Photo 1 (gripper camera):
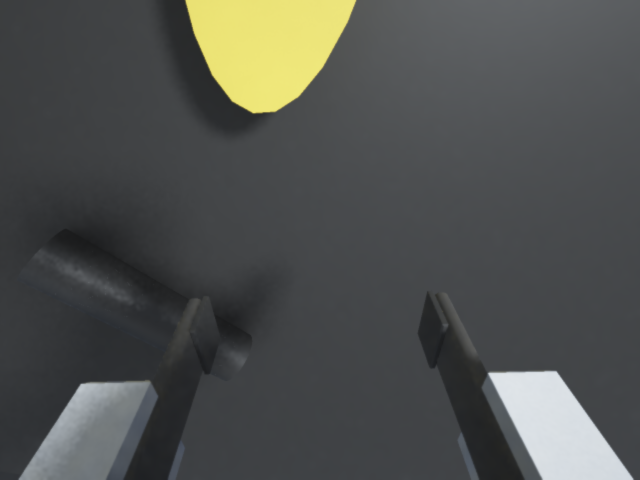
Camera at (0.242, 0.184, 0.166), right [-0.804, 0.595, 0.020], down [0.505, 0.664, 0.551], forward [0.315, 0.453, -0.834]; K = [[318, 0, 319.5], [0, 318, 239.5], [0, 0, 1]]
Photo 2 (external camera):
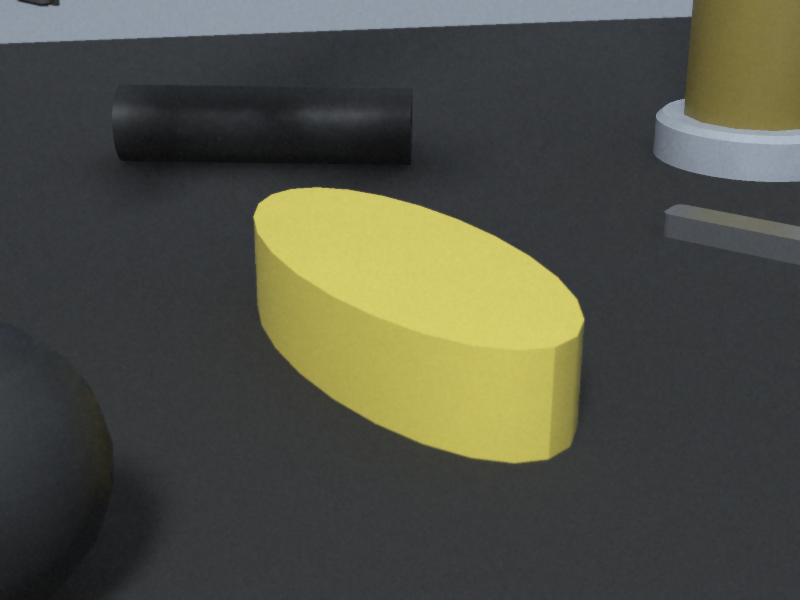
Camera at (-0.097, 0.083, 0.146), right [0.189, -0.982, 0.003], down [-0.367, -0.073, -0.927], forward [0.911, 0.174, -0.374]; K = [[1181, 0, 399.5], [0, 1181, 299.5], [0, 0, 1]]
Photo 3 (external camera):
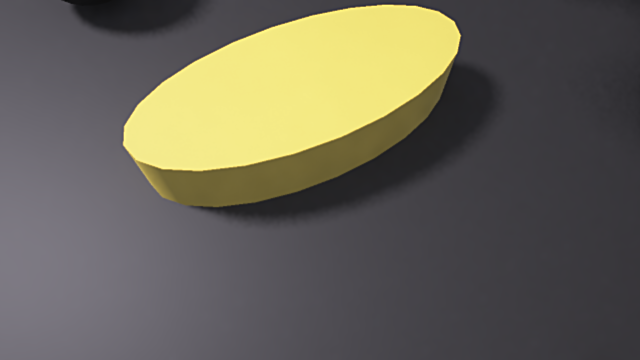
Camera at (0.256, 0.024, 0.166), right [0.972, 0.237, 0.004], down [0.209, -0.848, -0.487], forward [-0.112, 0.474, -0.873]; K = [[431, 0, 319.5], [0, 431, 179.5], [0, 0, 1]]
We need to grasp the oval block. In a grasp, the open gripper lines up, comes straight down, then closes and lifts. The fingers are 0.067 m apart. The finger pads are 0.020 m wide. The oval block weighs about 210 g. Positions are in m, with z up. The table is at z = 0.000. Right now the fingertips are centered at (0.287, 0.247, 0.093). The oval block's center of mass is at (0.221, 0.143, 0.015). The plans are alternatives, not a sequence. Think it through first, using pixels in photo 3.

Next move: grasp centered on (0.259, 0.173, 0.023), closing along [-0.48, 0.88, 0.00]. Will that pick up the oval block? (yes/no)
Open fingertips: (378, 7) and (430, 112)
Their height above the table: 0.023 m
Way in: clear.
The fingers overlap it by 0.008 m from their tips.
Width at the pads: 0.056 m
Once gripped, the pads press on it about 15° from head-on.
Weight: about 210 g
Center of mass: (305, 101), 0.048 m horizontally from the middle of where it's gripped
The pads can hold that.
Answer: yes

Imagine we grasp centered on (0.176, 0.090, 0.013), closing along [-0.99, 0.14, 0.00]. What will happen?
Open fingertips: (95, 157) and (239, 212)
Their height above the table: 0.013 m
Way in: clear.
The fingers overlap it by 0.017 m from their tips.
They meet a corner or a slope.
That's too steep for friction to hold.
Answer: It slips out as the fingers close.
